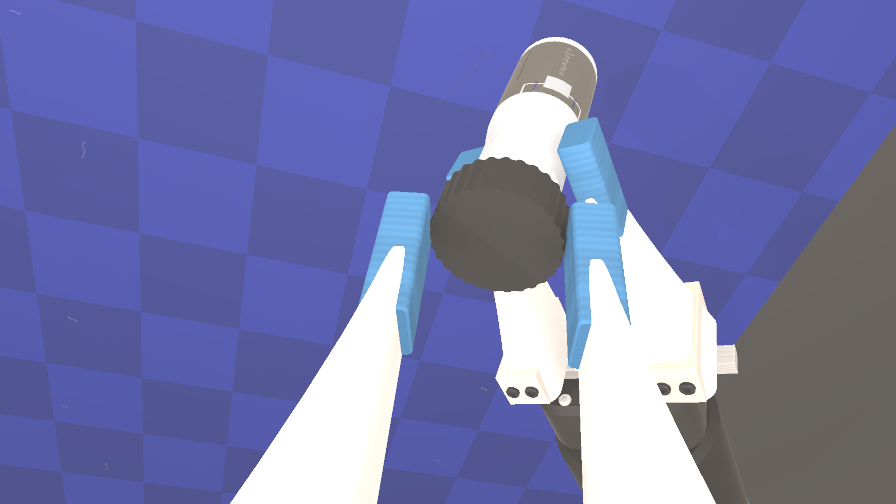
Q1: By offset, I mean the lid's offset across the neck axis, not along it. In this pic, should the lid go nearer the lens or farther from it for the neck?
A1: Farther
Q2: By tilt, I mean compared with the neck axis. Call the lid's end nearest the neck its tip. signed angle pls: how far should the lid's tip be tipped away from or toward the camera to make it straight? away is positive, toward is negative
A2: -2°
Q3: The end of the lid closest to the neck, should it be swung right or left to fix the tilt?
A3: It should be swung right.
